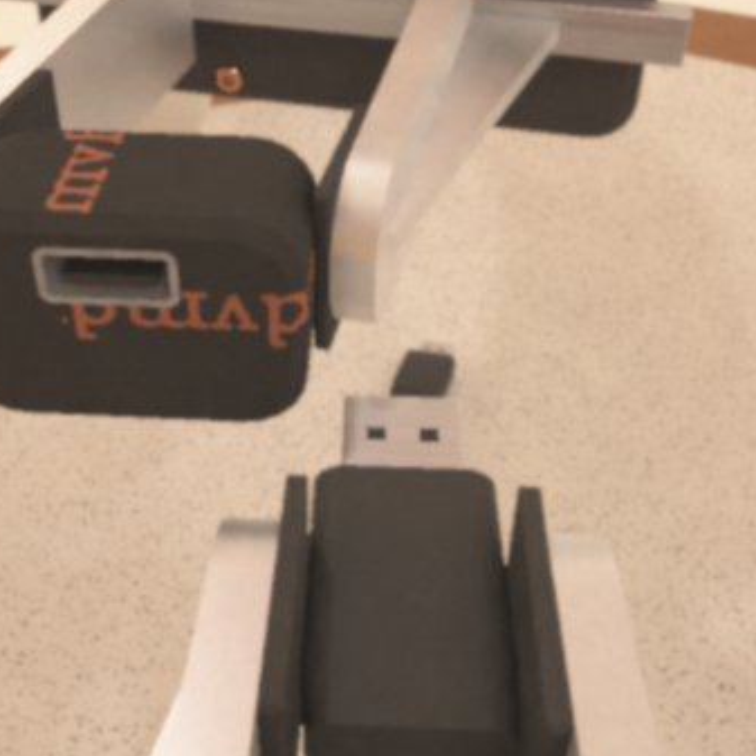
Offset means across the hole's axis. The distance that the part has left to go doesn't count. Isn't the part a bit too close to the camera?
No
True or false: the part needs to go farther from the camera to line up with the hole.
False
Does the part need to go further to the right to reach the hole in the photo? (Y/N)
N
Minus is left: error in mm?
31.9 mm
